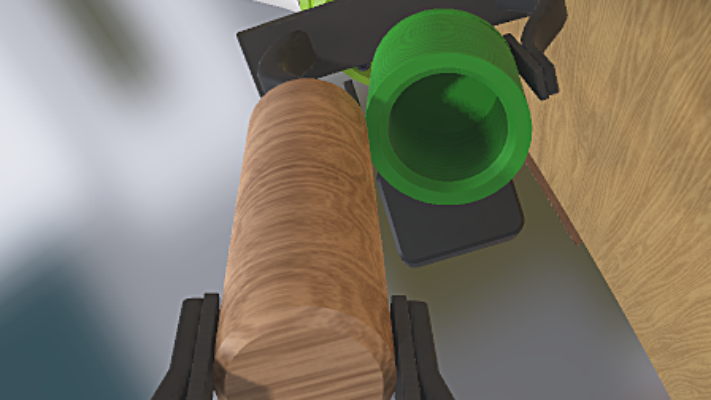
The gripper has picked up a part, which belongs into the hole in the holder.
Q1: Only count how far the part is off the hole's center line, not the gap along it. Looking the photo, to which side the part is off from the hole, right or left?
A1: Left
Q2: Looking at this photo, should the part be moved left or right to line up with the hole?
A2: It should be moved right.
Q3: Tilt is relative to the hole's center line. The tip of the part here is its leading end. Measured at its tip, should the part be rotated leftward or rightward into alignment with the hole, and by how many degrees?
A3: Rightward, 6.0°
